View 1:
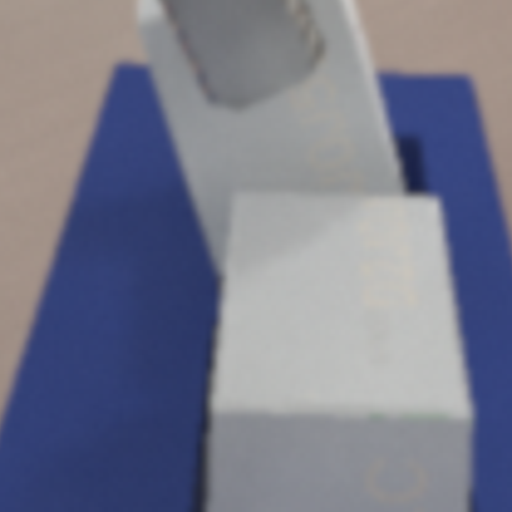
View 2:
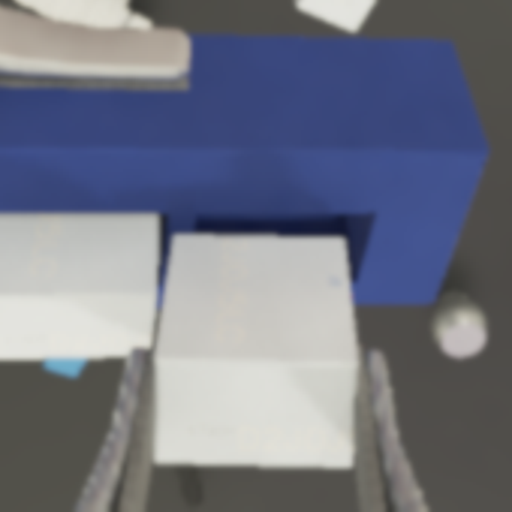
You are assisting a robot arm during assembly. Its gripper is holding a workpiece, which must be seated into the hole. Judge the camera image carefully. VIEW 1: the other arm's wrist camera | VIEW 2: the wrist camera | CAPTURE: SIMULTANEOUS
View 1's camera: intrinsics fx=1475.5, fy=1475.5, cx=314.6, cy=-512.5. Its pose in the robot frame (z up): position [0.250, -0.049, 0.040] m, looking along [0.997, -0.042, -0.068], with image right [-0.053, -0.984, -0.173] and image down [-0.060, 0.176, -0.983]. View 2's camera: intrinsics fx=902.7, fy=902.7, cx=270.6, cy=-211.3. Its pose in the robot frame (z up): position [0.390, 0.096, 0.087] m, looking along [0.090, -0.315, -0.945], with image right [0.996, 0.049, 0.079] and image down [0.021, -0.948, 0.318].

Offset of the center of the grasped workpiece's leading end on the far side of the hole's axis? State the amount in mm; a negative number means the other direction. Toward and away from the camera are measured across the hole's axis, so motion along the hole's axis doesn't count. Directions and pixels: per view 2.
-4.0
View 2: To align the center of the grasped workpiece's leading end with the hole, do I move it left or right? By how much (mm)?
4.6 mm right
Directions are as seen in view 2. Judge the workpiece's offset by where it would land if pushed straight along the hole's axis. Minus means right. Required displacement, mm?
-4.6 mm
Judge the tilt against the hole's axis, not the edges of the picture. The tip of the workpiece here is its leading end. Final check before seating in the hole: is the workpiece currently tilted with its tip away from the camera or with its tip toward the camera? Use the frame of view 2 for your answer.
It is tilted with its tip 19° away from the camera.
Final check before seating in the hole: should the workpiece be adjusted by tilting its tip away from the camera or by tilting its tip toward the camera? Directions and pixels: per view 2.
It should be adjusted by tilting its tip 19° toward the camera.
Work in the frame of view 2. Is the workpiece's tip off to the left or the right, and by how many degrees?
The right, 4°
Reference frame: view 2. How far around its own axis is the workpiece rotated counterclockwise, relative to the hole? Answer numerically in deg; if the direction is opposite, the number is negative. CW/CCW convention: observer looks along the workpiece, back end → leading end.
5
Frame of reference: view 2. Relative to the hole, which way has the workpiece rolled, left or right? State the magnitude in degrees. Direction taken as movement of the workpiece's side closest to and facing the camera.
5° left
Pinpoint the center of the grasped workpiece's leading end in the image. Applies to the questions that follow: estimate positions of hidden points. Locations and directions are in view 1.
x=302, y=158
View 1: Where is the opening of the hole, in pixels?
x=328, y=205
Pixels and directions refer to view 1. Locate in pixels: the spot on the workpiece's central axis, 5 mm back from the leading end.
x=289, y=117
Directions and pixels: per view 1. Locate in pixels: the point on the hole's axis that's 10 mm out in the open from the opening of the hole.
x=332, y=117
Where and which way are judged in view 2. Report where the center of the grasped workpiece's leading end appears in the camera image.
x=258, y=280
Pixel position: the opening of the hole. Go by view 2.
x=280, y=249
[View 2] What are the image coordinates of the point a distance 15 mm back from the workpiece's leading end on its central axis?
x=256, y=346
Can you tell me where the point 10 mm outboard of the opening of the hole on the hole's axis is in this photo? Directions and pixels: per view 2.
x=285, y=301
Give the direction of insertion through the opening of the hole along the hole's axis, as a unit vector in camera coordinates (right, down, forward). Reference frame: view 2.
[-0.09, -0.51, 0.86]
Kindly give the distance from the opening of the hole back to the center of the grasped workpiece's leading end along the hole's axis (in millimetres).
7.9
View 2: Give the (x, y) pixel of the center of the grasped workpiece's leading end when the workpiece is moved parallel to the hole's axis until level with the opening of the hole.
x=255, y=240
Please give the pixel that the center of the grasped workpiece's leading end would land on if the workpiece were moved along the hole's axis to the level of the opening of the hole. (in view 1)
x=300, y=229
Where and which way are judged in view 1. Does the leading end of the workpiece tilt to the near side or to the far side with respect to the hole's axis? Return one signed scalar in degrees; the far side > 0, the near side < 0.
8
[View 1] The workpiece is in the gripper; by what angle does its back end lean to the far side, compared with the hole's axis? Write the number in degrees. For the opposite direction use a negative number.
-8
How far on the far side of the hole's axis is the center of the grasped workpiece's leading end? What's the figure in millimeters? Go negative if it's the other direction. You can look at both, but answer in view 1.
-5.3
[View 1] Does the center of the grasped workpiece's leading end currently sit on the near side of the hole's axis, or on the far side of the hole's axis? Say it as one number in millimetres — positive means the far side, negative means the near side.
-5.3
